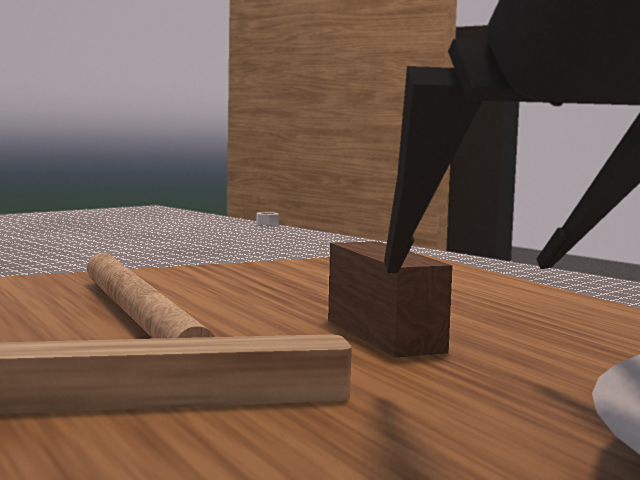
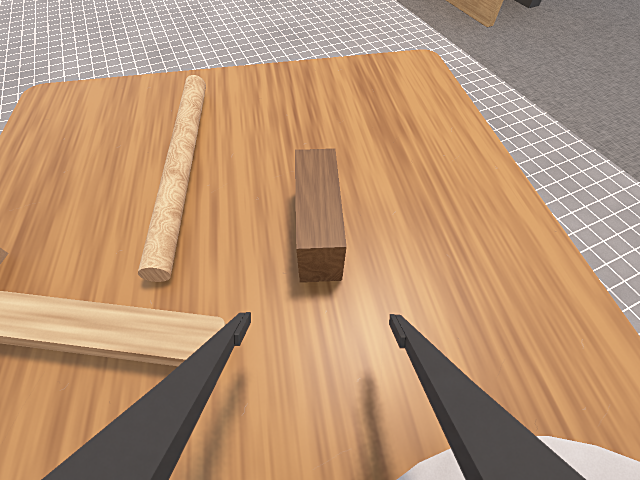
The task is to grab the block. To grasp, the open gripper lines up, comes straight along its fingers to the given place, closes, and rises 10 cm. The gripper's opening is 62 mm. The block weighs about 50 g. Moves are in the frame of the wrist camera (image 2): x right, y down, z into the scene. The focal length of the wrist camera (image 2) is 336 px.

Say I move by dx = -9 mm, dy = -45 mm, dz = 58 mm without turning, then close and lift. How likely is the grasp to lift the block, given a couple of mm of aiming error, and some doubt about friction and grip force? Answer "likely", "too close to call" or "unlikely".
likely
